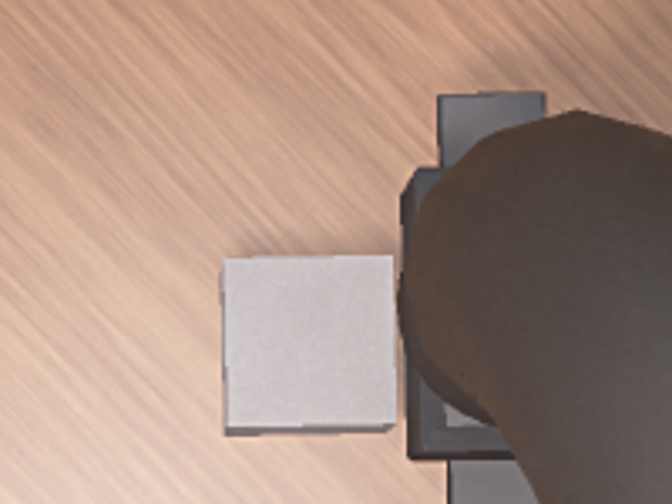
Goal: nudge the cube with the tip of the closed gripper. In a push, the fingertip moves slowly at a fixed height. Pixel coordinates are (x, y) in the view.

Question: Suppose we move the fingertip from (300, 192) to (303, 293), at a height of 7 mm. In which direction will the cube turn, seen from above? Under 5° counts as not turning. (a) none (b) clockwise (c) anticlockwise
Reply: a
